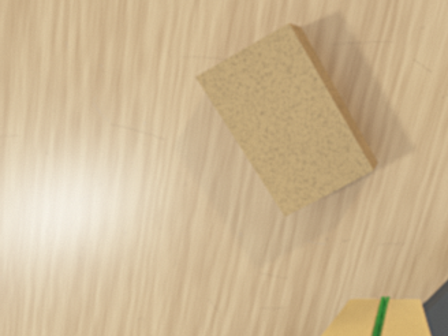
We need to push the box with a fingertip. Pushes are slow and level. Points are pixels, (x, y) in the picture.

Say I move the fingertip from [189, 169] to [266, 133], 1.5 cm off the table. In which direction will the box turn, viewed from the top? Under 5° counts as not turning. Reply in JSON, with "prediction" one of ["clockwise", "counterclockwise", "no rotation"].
{"prediction": "no rotation"}
